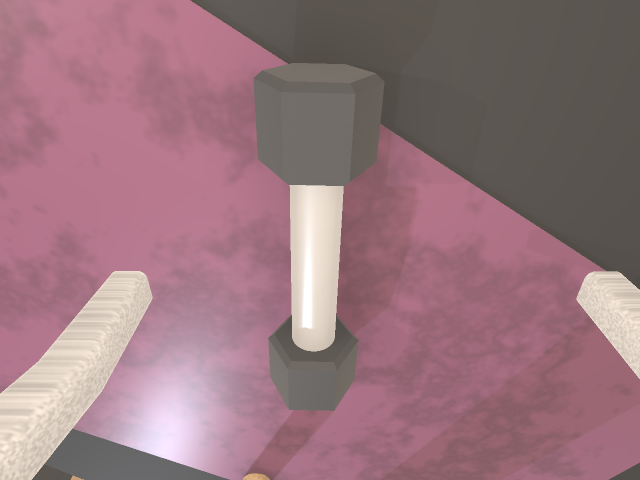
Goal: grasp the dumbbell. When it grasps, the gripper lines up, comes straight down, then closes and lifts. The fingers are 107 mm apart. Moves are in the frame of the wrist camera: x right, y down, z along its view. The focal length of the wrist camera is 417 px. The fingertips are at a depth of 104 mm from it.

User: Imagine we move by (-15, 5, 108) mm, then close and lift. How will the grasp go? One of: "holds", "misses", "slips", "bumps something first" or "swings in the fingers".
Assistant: holds
